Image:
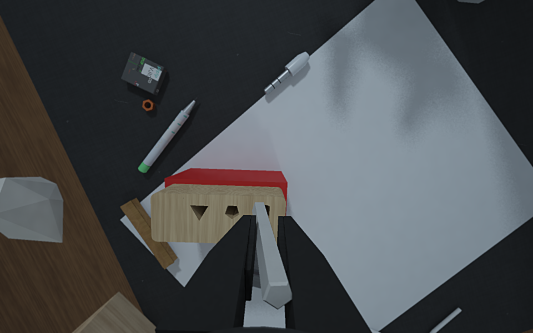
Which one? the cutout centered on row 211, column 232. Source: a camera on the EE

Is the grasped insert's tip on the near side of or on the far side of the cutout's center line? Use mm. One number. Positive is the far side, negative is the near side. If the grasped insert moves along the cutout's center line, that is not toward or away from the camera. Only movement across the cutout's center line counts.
-10
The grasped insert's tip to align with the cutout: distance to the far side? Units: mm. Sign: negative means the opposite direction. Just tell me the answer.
10
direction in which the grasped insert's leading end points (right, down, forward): [-0.10, -0.12, 0.99]
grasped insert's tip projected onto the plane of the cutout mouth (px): (259, 202)
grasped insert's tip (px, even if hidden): (259, 207)
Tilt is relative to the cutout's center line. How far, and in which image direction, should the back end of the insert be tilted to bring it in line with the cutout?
5° to the left
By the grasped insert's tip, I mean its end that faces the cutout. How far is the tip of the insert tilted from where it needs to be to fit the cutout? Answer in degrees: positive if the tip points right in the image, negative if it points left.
-5°
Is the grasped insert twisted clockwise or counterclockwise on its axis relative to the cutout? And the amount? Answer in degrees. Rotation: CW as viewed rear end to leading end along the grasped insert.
counterclockwise, 1 degree
